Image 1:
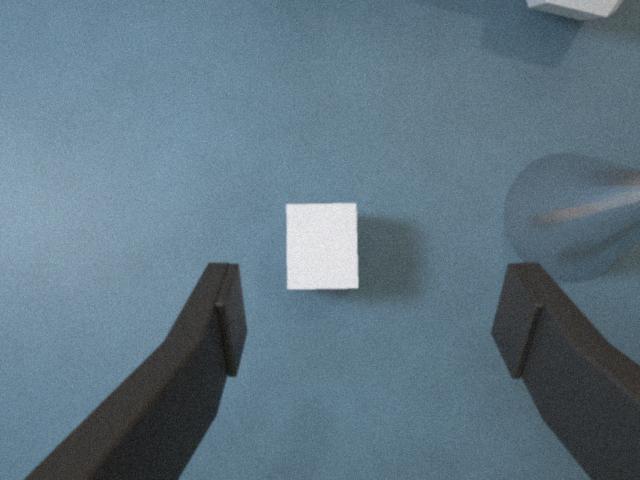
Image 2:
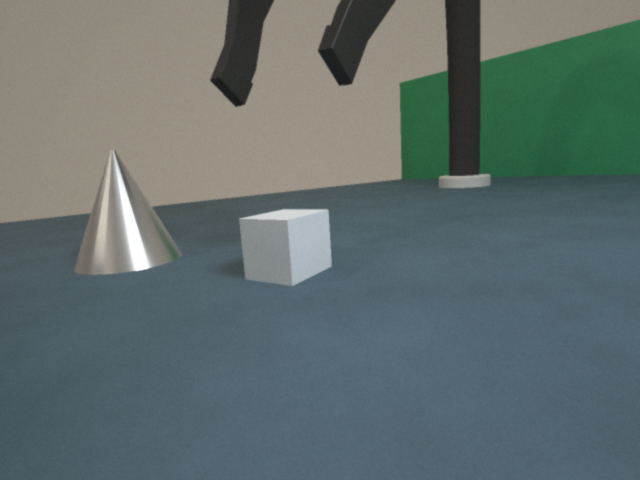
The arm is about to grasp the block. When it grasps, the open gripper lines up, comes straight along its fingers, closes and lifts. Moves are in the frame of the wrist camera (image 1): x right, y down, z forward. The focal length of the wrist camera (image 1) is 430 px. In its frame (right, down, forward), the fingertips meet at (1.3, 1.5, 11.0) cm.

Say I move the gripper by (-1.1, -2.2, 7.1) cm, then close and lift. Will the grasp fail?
No
